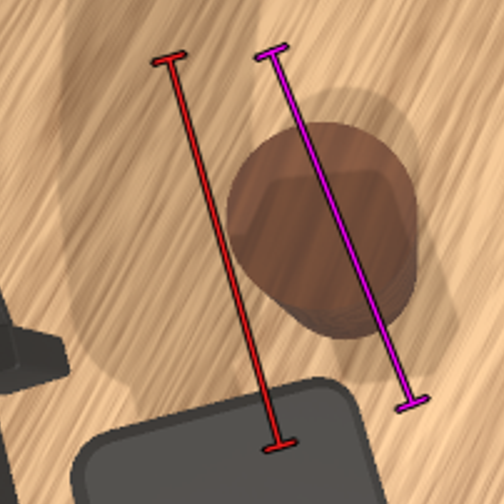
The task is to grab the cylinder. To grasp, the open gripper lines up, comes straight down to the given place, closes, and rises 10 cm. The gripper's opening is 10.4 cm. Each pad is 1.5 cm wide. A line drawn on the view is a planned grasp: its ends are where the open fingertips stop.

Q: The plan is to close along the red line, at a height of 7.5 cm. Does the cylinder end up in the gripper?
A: No
